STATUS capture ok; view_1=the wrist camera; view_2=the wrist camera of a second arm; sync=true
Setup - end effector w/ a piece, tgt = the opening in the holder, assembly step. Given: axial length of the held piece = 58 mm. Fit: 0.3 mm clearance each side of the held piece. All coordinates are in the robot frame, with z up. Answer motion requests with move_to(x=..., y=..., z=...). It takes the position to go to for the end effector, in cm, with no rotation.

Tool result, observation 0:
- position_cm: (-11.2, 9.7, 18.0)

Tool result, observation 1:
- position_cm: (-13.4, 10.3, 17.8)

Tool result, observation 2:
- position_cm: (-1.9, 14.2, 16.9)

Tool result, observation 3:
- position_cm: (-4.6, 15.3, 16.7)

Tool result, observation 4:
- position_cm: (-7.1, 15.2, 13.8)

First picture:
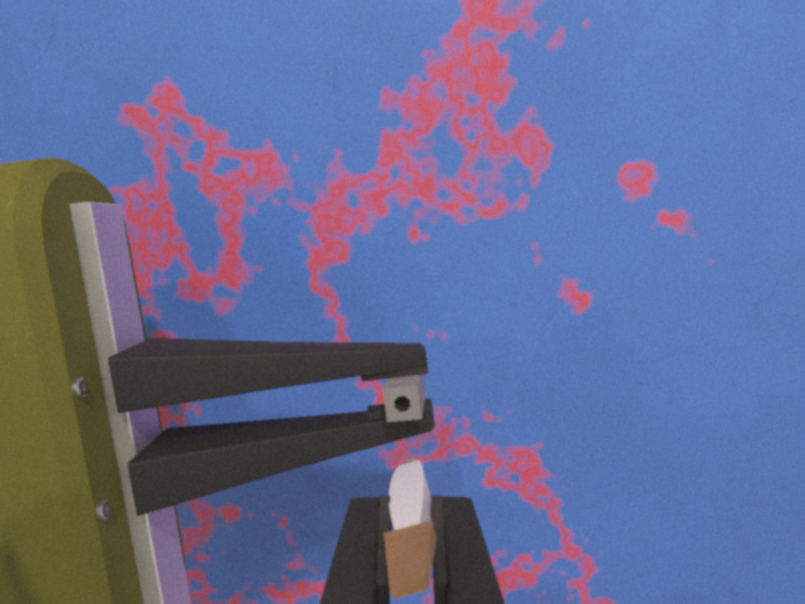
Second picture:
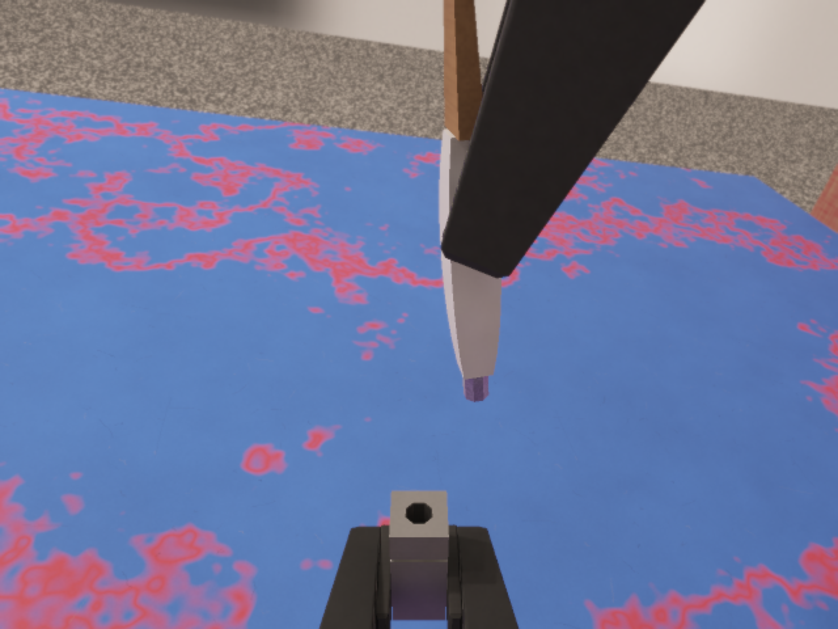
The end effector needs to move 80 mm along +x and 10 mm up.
move_to(x=0.9, y=15.2, z=14.8)
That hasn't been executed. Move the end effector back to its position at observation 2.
move_to(x=-1.9, y=14.2, z=16.9)
